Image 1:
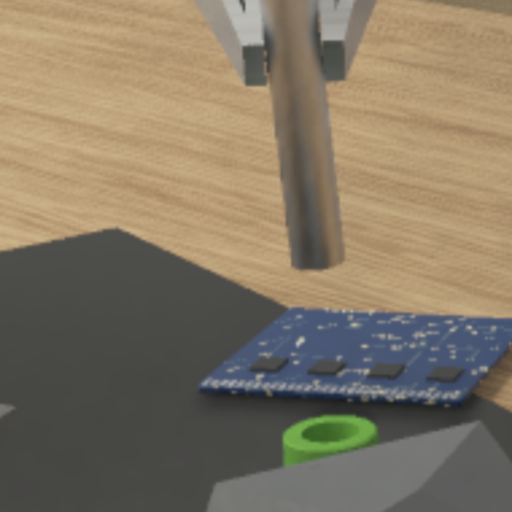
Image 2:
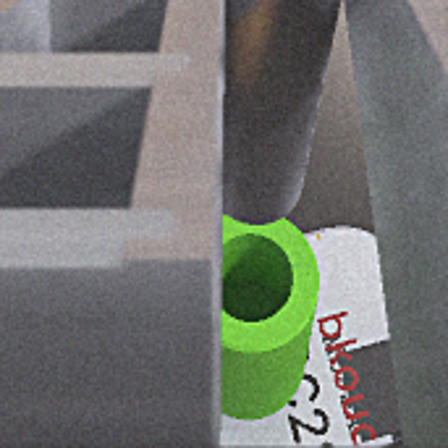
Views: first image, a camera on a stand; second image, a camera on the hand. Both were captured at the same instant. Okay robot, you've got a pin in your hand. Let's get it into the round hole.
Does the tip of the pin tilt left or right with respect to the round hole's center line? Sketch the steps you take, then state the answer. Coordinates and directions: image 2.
Tip at [255, 178]
30 mm back along its center line: [279, 12]
If it were straight, that would be at [261, 30]
The difference has a component of 16.8 px right
At about 12.84 px/mm, that's 16.8 / 12.84 = 1.3 mm
Its tail end leans asin(1.3 / 30) = 2° that way, so its tip points left
So: Left

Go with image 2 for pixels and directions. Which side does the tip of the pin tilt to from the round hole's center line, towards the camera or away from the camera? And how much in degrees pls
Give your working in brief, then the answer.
If it were straight, the pin would be seen about 21° from end-on
It's seen about 24° from end-on
Its tail end leans 24 - 21 = 3° away from the camera, so its tip points towards the camera
So: 3° towards

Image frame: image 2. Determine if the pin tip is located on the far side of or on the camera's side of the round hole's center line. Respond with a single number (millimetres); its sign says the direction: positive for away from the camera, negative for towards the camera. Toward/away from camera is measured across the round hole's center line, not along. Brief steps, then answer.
Image 2: tip at [255, 178], round hole at [251, 276]
Image 1: tip at [318, 261], round hole at [330, 431]
Let g be the gap along the axis, d the offset away from image 2's camera, and s the offset to the right in image 2
s ≈ 0.0 mm
In image 2 it looks 8.7 mm out along the axis: 0.29 g + 0.96 d = 8.7
In image 1 it looks 28.8 mm out along the axis: 0.93 g - 0.36 d + 0.01 s = 28.8
Solving: g = 30.9 mm, d = -0.3 mm
So: -0.3
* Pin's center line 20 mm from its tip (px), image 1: [305, 148]
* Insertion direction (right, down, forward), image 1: [0.01, 0.96, 0.27]
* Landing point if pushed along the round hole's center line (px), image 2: [251, 279]
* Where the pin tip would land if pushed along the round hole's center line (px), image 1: [330, 431]
